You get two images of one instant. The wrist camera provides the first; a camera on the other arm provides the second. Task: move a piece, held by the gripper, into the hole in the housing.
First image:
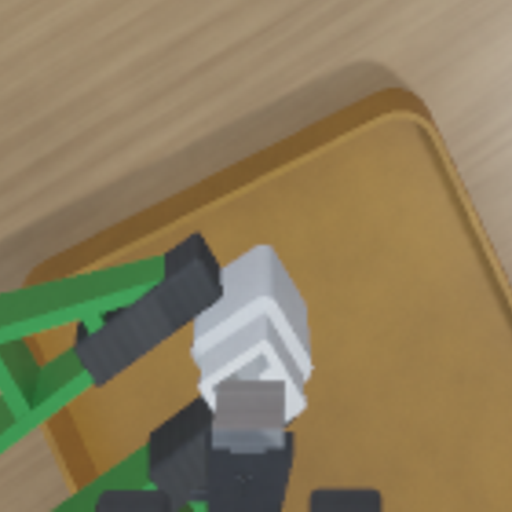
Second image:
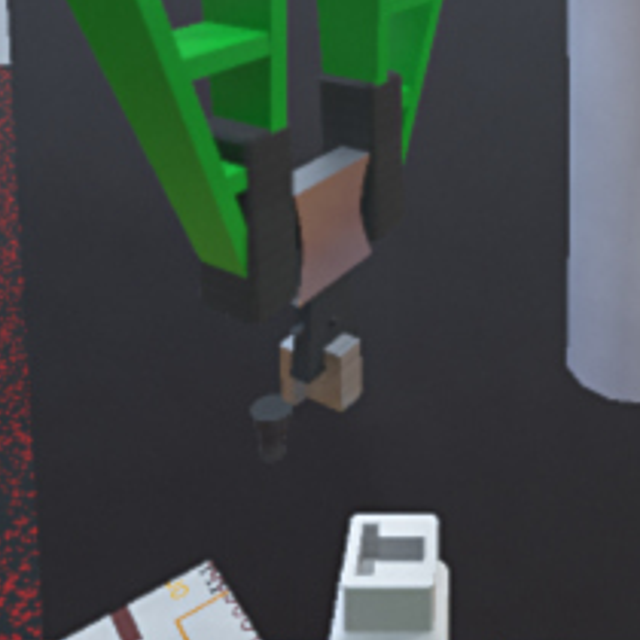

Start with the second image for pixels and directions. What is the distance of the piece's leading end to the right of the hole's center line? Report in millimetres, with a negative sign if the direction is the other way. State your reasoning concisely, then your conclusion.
Tip at (327, 393), hole at (391, 548)
Gap along the axis ≈ 18.5 mm
Pushed straight in, it lands at (329, 518)
Its miss has a component of 62.4 px to the left
Scale that way ≈ 7.4 px/mm
Offset = 62.4 / 7.4 = 8.4 mm
Answer: -8.4
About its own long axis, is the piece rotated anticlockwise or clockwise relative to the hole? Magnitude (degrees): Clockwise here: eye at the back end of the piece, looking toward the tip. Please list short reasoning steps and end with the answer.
Across its tip, its midline runs from (304, 382) to (350, 403)
Matched to the hole, that would run from (297, 393) to (356, 392)
So it's rolled about 31° clockwise
Answer: clockwise, 31 deg
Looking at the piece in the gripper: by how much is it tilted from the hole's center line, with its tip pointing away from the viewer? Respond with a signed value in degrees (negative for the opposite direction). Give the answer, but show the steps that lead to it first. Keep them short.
If it were straight, the piece would be seen about 58° from end-on
It's seen about 53° from end-on
Its back end leans 58 - 53 = 5° toward the viewer, so its tip points away from the viewer
Answer: 5
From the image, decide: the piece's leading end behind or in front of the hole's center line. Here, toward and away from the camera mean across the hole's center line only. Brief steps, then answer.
The second image: tip at (327, 393), hole at (391, 548)
The first image: tip at (252, 412), hole at (252, 395)
Let g be the gap along the axis, d the offset away from the second image's camera, and s the offset to the right in the second image
s ≈ -8.4 mm
In the second image it looks 18.0 mm out along the axis: 0.76 g + 0.65 d + 0.03 s = 18.0
In the first image it looks 1.6 mm out along the axis: 0.56 g - 0.5 d + 0.65 s = 1.6
Solving: g = 18.4 mm, d = 6.5 mm
Answer: behind
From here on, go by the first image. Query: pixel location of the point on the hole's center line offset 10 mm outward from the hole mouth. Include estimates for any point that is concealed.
(252, 448)
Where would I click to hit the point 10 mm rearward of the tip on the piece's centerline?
(246, 477)
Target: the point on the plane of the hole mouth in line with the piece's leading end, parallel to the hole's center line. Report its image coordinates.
(251, 320)
